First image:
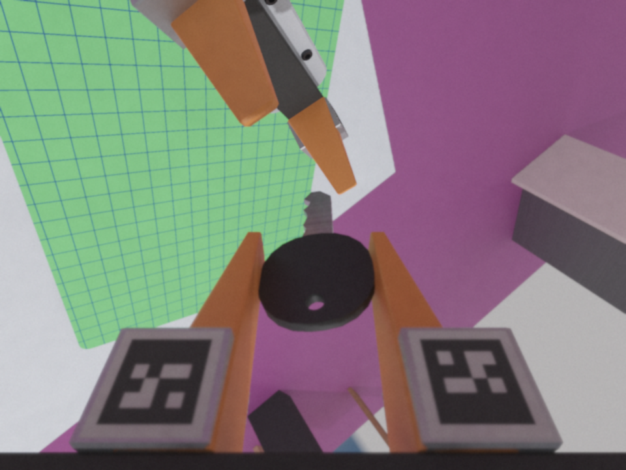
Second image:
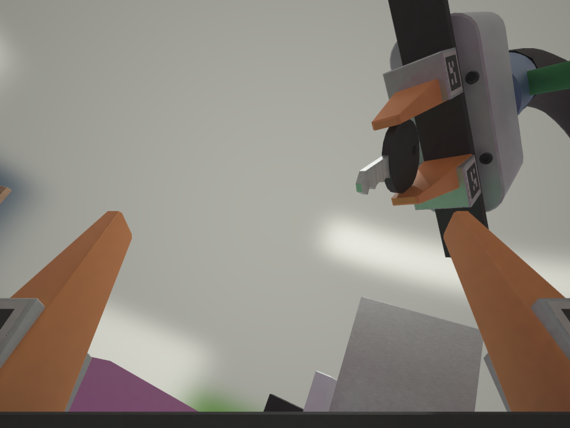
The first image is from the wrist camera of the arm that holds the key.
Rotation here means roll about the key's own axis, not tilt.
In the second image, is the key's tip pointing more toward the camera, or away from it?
toward
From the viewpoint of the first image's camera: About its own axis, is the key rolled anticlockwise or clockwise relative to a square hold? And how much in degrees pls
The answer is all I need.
10 deg anticlockwise
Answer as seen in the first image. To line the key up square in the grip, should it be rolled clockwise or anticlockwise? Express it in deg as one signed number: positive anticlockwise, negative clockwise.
-10
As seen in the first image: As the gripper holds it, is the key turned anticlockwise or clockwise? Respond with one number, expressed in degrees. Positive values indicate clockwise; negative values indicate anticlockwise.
-10
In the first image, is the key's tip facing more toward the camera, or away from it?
away
